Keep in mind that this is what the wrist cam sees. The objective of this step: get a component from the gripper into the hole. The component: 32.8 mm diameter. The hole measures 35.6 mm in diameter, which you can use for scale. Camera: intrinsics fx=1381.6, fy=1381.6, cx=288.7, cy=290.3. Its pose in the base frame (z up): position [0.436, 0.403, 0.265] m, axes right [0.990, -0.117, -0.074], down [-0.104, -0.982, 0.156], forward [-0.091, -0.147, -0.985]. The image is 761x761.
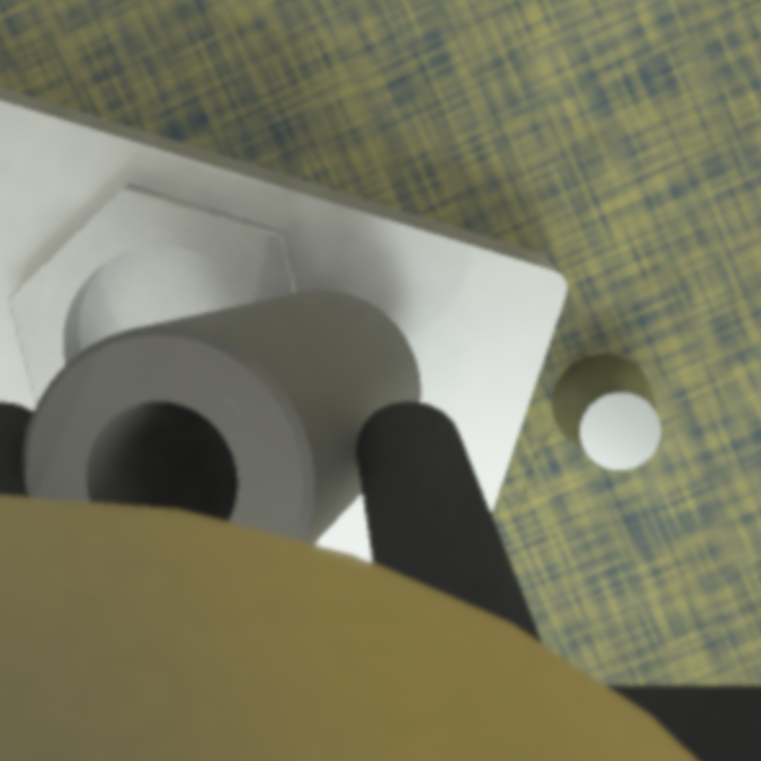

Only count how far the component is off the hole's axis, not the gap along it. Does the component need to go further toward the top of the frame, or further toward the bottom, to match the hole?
Further toward the top
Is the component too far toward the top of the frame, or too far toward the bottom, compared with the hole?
Too far toward the bottom
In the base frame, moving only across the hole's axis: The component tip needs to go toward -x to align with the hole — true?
yes
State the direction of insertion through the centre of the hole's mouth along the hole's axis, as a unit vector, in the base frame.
[0.00, 0.00, -1.00]
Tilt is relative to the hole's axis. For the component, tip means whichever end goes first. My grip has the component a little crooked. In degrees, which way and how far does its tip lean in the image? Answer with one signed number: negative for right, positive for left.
-9.0°
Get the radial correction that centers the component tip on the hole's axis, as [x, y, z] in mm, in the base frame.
[-27.7, 7.5, 0.0]
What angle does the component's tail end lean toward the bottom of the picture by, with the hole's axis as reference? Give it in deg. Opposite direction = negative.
-6.1
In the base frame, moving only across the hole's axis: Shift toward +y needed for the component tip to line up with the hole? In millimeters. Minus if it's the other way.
8
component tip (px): [322, 389]
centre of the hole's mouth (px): [163, 347]
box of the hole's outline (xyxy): [63, 246, 264, 445]
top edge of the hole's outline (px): [161, 245]
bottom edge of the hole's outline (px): [164, 445]
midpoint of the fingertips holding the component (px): [205, 445]
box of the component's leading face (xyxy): [226, 290, 421, 488]
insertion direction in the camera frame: [0.07, -0.16, 0.98]
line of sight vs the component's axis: 13.7 deg
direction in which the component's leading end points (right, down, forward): [0.23, -0.05, 0.97]
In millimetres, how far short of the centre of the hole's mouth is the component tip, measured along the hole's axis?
Can't tell exactly from nearly end-on: about 8 to 33 mm. A side view would help.
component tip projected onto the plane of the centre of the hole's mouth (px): [325, 373]
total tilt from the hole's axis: 10.9 deg
